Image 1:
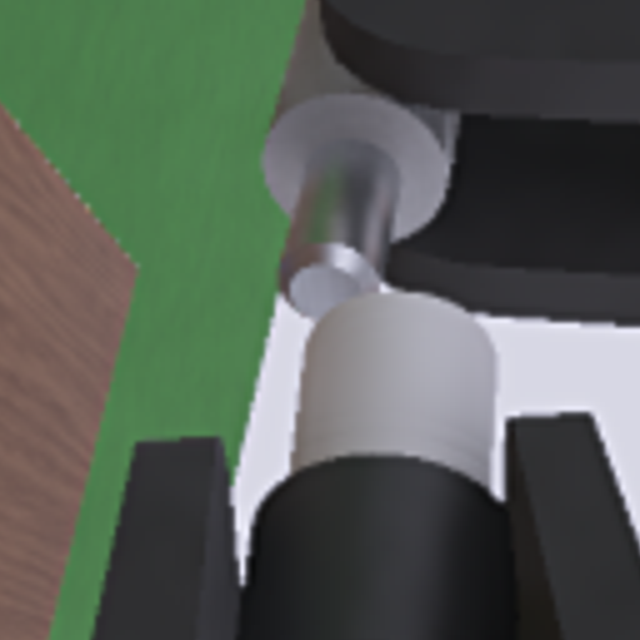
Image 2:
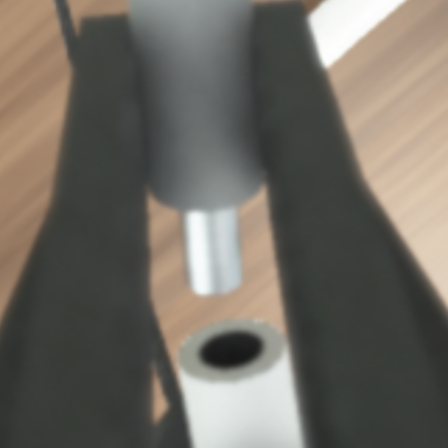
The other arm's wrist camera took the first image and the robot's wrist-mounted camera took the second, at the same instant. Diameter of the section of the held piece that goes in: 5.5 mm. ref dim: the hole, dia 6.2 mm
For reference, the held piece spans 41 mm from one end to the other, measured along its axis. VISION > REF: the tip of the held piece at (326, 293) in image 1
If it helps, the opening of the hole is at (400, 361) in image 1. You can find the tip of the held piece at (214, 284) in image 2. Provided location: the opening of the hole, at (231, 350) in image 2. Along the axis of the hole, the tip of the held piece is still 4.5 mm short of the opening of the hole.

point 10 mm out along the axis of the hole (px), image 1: (411, 231)
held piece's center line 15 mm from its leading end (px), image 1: (364, 129)
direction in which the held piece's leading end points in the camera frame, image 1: [-0.12, 0.67, -0.73]
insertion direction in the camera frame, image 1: [-0.06, 0.73, -0.68]
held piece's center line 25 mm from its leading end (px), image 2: (193, 39)
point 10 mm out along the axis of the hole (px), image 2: (214, 254)
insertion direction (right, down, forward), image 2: [0.16, 0.92, 0.35]
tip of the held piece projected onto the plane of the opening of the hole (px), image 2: (222, 325)
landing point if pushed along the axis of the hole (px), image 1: (319, 353)

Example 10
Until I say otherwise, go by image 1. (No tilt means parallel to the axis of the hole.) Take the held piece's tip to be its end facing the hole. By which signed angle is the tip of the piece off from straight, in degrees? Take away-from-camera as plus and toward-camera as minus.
-4°

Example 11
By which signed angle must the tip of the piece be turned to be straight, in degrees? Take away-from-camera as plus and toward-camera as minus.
+4°

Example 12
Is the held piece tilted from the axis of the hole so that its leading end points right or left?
left

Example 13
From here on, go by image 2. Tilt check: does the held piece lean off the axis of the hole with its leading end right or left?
left
